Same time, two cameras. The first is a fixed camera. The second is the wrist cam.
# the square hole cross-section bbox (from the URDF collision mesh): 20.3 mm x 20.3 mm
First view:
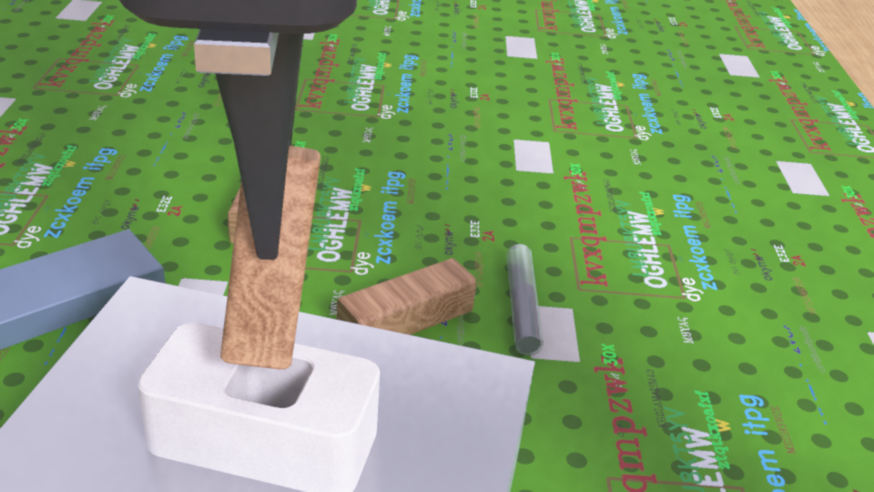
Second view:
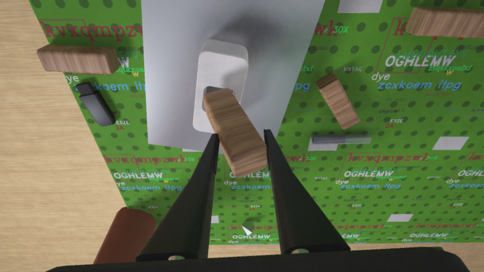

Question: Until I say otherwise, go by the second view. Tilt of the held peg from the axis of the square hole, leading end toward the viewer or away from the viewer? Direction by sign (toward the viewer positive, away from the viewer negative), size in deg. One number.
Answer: 1
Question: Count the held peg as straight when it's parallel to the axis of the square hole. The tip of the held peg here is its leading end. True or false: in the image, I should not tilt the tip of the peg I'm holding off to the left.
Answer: True
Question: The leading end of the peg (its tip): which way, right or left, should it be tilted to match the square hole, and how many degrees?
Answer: Right, 21°
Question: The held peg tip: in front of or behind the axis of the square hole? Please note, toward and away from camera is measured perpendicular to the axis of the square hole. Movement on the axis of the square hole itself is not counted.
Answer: In front
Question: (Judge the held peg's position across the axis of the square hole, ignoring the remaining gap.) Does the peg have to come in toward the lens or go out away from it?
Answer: out
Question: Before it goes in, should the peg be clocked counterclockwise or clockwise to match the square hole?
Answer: clockwise
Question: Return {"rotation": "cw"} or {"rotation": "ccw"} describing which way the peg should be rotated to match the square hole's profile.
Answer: {"rotation": "cw"}
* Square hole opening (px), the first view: [269, 376]
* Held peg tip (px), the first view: [257, 354]
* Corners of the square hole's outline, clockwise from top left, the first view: [249, 346], [315, 360], [291, 409], [220, 393]
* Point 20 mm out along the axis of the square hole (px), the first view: [267, 321]
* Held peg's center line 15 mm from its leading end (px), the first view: [264, 303]
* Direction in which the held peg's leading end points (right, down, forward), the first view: [-0.17, 0.95, 0.25]
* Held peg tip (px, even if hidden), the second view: [218, 102]
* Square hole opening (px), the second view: [218, 101]
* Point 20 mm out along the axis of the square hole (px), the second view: [215, 116]
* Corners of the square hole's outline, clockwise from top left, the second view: [205, 85], [234, 90], [229, 115], [202, 110]
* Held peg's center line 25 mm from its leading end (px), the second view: [230, 124]
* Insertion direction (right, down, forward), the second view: [-0.01, -0.61, 0.79]
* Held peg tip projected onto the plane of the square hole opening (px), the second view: [218, 97]
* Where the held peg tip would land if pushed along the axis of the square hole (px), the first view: [258, 373]
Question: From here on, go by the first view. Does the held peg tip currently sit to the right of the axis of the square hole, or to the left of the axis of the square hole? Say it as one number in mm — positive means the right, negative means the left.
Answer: -3.0
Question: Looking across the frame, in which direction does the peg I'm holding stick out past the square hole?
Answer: To the left.
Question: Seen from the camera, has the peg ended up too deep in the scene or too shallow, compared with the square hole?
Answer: Too deep
